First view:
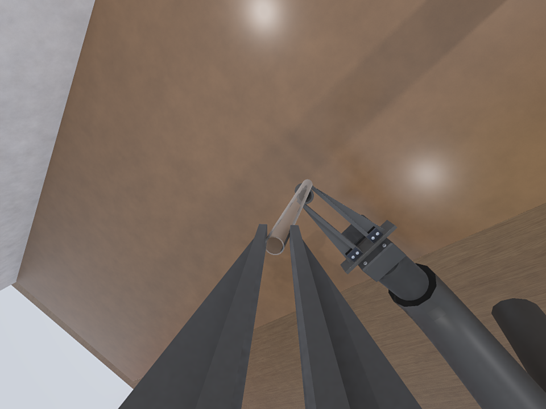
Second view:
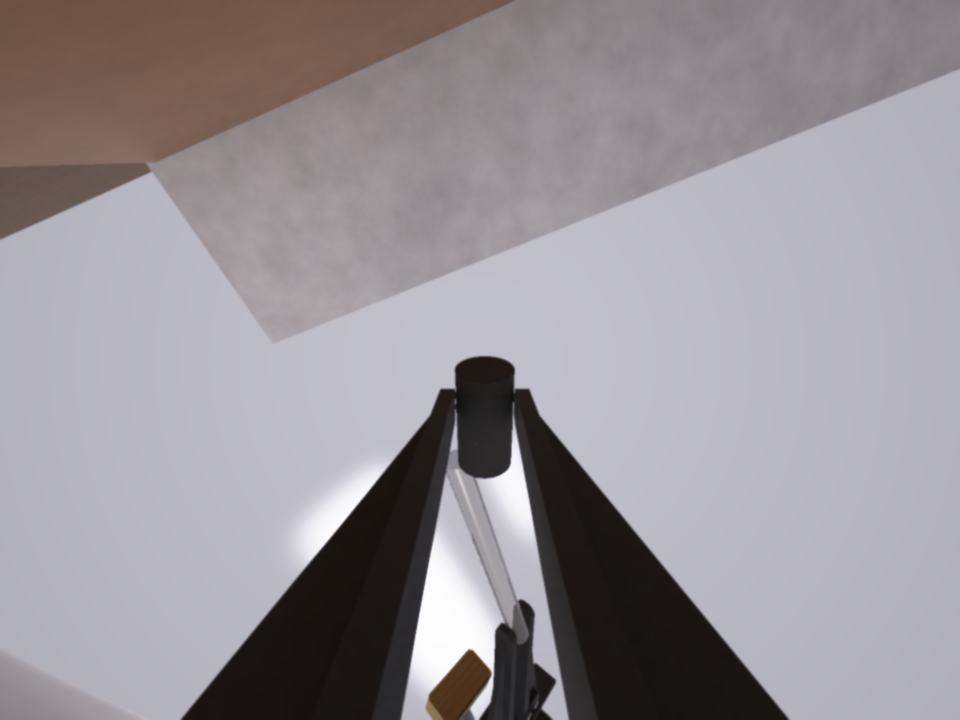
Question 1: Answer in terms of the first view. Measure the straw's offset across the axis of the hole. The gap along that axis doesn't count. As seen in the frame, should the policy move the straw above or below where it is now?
Below

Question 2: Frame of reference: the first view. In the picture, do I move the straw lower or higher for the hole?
Move it lower in the picture.

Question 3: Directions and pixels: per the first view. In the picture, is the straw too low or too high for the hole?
It's too high in the picture.

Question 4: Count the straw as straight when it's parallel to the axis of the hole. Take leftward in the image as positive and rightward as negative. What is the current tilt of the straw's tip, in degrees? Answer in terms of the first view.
-13°

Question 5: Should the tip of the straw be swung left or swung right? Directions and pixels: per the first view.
It should be swung left.

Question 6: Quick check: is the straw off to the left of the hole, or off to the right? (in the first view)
It's off to the right.

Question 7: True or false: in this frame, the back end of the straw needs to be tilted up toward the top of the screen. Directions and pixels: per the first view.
True

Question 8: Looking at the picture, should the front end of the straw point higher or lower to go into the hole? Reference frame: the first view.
lower

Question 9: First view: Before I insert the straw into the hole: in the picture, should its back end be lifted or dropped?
Lifted
